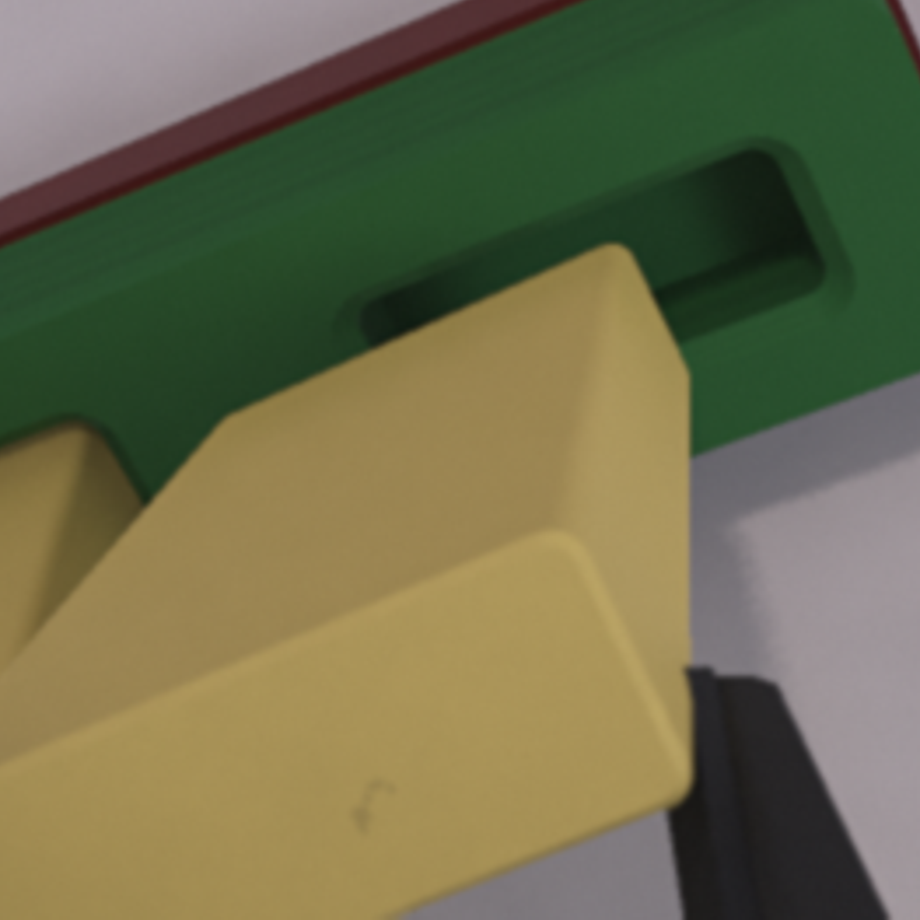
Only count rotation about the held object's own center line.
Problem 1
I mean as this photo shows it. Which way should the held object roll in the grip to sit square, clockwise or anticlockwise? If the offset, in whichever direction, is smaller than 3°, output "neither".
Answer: Clockwise
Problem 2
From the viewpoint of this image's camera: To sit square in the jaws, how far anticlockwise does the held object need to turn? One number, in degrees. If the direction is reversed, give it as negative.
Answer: -26.2
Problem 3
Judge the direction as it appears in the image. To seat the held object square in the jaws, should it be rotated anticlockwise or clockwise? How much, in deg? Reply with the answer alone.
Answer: 26.2° clockwise
